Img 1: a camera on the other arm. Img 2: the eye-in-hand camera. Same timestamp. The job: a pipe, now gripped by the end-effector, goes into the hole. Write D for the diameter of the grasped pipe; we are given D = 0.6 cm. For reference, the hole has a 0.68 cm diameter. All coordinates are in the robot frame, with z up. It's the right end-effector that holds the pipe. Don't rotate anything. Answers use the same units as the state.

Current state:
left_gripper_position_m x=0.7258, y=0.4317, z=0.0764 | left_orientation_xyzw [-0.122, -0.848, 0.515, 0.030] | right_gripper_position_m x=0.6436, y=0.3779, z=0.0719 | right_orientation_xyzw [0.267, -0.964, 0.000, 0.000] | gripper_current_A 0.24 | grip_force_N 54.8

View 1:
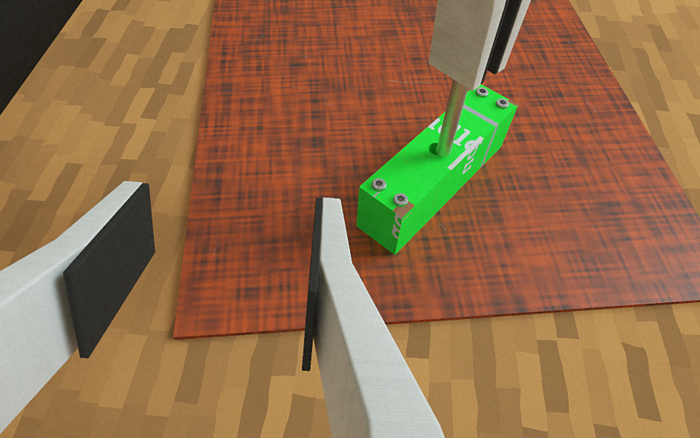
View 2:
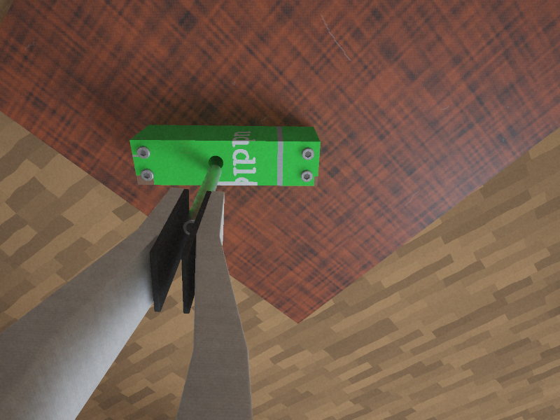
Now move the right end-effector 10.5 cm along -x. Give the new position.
x=0.5386, y=0.3779, z=0.0719
